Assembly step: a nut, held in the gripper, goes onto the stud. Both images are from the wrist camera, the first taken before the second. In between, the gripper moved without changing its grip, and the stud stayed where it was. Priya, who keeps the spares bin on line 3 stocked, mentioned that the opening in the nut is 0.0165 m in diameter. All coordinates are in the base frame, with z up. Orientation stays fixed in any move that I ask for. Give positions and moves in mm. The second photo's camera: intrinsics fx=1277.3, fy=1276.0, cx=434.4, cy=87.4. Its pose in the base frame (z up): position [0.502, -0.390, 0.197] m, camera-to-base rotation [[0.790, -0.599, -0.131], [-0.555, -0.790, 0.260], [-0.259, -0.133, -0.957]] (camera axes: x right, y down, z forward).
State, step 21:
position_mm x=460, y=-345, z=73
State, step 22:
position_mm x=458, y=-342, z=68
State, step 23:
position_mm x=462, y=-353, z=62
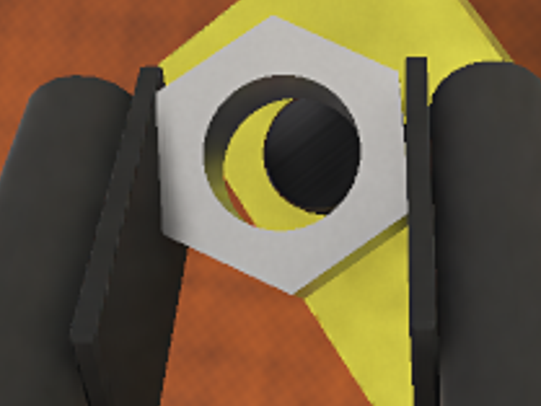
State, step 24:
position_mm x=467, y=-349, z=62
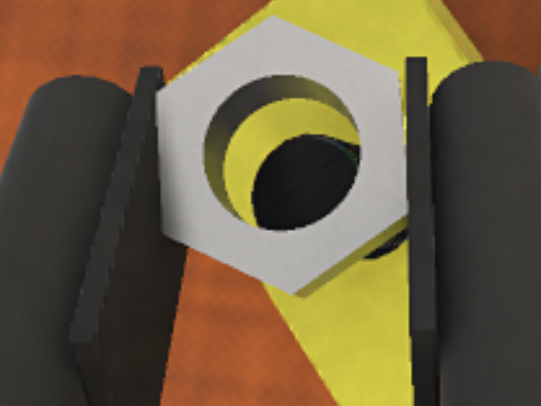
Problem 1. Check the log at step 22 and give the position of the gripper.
x=458, y=-342, z=68
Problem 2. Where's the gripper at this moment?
x=467, y=-349, z=62
